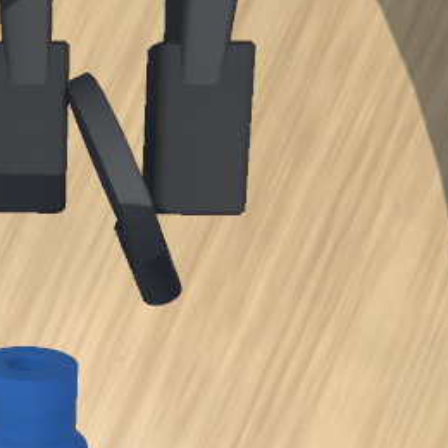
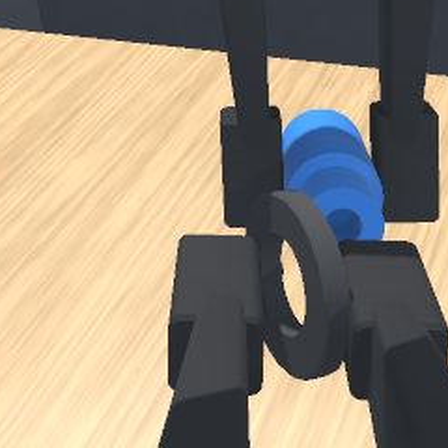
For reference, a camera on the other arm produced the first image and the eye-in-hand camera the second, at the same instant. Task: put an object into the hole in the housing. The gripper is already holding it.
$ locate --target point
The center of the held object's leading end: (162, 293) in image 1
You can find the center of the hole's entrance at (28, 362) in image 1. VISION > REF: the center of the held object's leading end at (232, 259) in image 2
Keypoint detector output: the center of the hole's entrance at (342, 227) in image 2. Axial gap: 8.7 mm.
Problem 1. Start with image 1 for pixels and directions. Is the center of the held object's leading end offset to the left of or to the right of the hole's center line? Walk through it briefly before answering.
Tip at (162, 293), hole at (28, 362)
Gap along the axis ≈ 8.7 mm
Pushed straight in, it lands at (158, 362)
Its miss has a component of 130.5 px to the right
Scale that way ≈ 8.33 px/mm
Offset = 130.5 / 8.33 = 15.7 mm
Answer: right
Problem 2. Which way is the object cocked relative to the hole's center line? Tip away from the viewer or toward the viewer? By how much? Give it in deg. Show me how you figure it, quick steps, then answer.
If it were straight, the object would be seen about 75° from end-on
It's seen about 55° from end-on
Its tail end leans 75 - 55 = 20° toward the viewer, so its tip points away from the viewer
Answer: 20° away
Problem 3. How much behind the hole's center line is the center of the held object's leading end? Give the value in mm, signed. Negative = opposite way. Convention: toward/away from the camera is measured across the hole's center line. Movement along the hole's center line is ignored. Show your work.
Image 1: tip at (162, 293), hole at (28, 362)
Image 2: tip at (232, 259), hole at (342, 227)
Let g be the gap along the axis, d the offset away from image 1's camera, and s the offset to the right in image 1
s ≈ 15.7 mm
In image 1 it looks 8.7 mm out along the axis: 0.94 g + 0.35 d - 0.03 s = 8.7
In image 2 it looks 0.5 mm out along the axis: 0.42 g + 0.83 d - 0.35 s = 0.5
Solving: g = 8.7 mm, d = 2.8 mm
Answer: 2.8
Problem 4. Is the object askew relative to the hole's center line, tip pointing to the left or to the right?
right
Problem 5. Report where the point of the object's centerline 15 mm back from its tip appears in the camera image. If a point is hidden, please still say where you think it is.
(122, 189)
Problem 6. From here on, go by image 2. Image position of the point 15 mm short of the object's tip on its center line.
(281, 277)
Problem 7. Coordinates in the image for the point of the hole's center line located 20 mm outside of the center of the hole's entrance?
(361, 296)
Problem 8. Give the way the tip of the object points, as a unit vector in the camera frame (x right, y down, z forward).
[-0.36, 0.12, 0.93]
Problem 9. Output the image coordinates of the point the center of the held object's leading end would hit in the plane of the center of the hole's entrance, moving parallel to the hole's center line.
(232, 231)
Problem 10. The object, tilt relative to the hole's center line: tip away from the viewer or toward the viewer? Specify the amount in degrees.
14° away
